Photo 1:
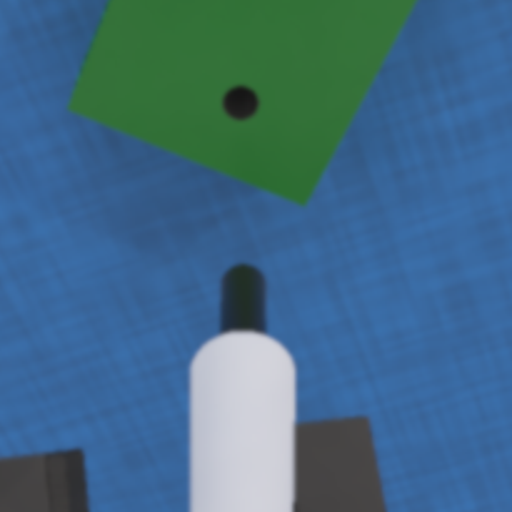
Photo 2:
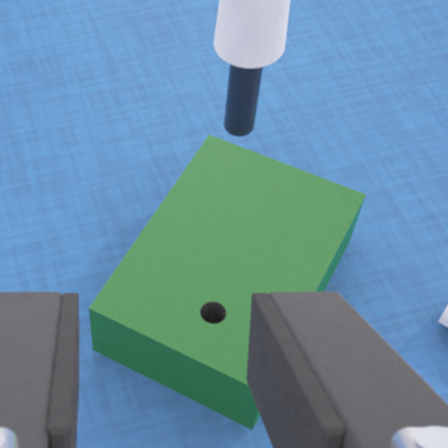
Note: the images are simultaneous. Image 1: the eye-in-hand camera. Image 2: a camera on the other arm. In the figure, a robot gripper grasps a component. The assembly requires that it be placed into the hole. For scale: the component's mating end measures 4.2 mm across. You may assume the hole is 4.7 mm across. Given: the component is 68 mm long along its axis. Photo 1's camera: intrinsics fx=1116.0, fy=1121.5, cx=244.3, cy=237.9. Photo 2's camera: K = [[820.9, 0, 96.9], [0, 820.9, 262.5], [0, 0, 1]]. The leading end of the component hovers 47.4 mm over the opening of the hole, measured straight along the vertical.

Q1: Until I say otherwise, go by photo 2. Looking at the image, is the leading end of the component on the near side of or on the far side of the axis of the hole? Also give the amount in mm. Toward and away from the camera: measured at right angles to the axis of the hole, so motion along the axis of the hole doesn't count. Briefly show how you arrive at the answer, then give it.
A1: Photo 2: tip at [238, 126], hole at [213, 312]
Photo 1: tip at [243, 282], hole at [240, 103]
Let g be the gap along the axis, d the offset away from photo 2's camera, and s the offset to the right in photo 2
s ≈ 0.0 mm
In photo 2 it looks 26.2 mm out along the axis: 0.53 g + 0.85 d = 26.2
In photo 1 it looks 16.8 mm out along the axis: 0.38 g - 0.92 d + 0.09 s = 16.8
Solving: g = 47.4 mm, d = 1.3 mm
=> far side, 1.3 mm
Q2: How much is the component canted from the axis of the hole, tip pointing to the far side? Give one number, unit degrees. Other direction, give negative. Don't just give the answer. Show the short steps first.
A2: Tip at [238, 126]
10 mm back along its center line: [245, 71]
If it were straight, that would be at [246, 71]
The difference has a component of 0.7 px to the near side
At about 5.31 px/mm, that's 0.7 / 5.31 = 0.1 mm
Its back end leans asin(0.1 / 10) = 1° that way, so its tip points to the far side
=> +1
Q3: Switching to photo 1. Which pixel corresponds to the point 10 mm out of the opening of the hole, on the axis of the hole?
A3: [240, 133]
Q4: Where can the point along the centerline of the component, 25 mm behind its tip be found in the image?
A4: [242, 458]
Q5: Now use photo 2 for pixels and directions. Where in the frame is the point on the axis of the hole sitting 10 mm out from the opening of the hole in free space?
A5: [217, 282]
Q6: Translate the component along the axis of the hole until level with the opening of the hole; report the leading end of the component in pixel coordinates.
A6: [213, 306]
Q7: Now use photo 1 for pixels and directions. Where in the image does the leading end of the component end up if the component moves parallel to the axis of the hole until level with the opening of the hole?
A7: [241, 93]
